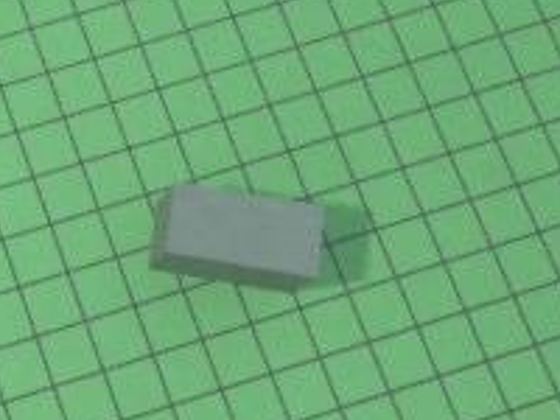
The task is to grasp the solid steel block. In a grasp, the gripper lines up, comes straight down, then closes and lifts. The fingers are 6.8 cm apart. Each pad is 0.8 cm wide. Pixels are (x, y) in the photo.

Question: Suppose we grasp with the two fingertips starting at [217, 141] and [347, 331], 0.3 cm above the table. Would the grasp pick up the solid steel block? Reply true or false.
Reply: false
